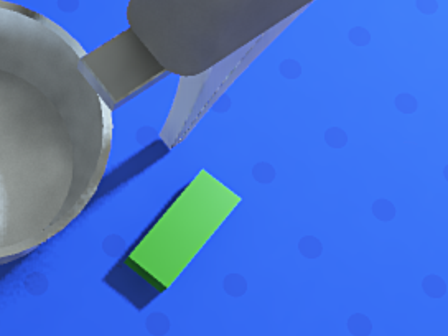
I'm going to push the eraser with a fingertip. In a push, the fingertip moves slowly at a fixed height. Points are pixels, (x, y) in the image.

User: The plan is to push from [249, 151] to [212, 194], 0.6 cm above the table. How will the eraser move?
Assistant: It slides along with almost no turn.
